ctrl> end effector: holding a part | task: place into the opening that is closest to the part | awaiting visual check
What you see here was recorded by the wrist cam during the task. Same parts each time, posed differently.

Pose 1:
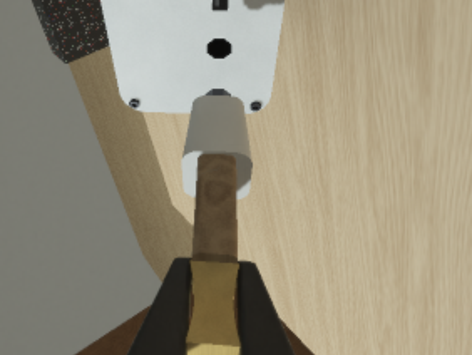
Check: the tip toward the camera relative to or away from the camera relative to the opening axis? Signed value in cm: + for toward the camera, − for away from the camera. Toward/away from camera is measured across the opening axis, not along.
0.00

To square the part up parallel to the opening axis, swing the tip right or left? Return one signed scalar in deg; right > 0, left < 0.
0
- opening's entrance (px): [219, 48]

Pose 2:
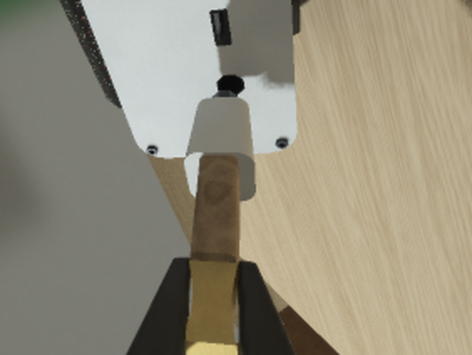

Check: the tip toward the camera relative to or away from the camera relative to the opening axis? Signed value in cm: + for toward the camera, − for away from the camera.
-0.01

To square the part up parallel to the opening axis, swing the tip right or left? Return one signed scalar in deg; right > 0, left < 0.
0
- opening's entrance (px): [230, 85]

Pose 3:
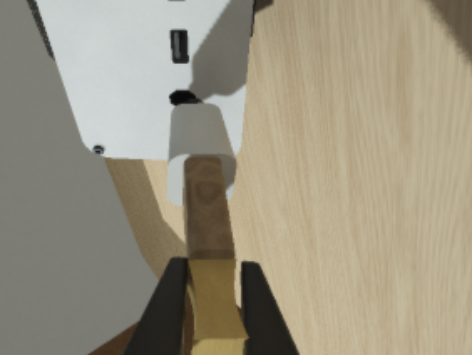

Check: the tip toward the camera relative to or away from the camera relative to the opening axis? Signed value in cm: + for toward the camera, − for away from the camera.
0.06

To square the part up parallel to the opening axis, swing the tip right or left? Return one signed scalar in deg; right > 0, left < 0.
7
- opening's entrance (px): [182, 99]
